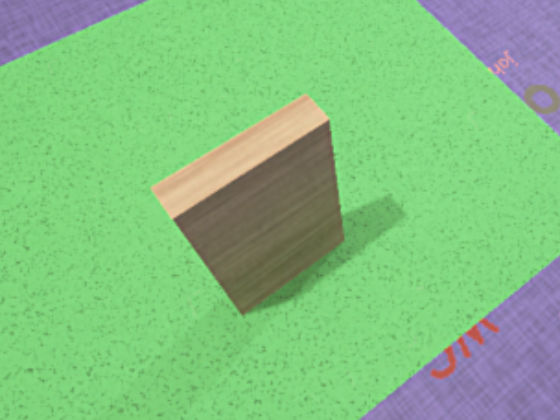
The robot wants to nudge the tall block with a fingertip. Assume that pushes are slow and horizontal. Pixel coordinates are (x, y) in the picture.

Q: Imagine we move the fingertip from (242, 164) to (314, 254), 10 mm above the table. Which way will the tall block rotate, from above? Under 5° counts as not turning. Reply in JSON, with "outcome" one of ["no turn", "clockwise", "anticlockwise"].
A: {"outcome": "clockwise"}
